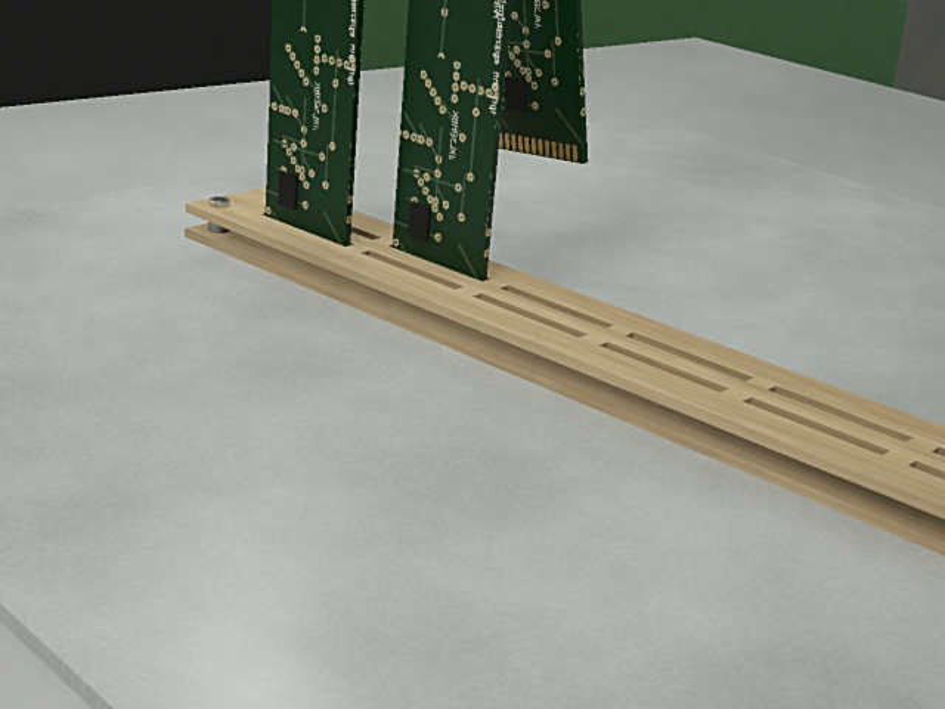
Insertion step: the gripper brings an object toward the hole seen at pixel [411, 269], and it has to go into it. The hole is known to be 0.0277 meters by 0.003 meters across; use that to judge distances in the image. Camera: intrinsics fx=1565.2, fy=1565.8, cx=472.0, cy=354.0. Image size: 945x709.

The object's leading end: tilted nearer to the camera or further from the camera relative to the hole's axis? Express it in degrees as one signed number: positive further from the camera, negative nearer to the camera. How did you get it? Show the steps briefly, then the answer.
Leading end at [540, 155]
30 mm back along its center line: [532, 22]
If it were straight, that would be at [554, 22]
The difference has a component of 0.7 px nearer to the camera
At about 0.81 px/mm, that's 0.7 / 0.81 = 0.9 mm
Its upper end leans asin(0.9 / 30) = 2° that way, so its leading end points further from the camera
=> 2
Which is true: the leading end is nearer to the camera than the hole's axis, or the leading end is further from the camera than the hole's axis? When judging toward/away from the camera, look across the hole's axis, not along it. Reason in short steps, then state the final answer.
Leading end at [540, 155], hole at [411, 269]
Gap along the axis ≈ 18.1 mm
Pushed straight in, it lands at [532, 231]
Its miss has a component of 48.0 px further from the camera
Scale that way ≈ 1.42 px/mm
Offset = 48.0 / 1.42 = 33.8 mm
=> further
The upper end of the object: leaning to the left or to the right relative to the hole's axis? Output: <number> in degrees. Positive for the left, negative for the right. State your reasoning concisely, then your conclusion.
Leading end at [540, 155]
30 mm back along its center line: [532, 22]
If it were straight, that would be at [554, 22]
The difference has a component of 21.2 px to the left
At about 4.58 px/mm, that's 21.2 / 4.58 = 4.6 mm
Its upper end leans asin(4.6 / 30) = 9° that way, so its leading end points to the right
=> 9
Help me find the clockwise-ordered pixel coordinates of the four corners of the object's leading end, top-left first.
[494, 148], [499, 146], [588, 162], [583, 164]
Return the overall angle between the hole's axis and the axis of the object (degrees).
9
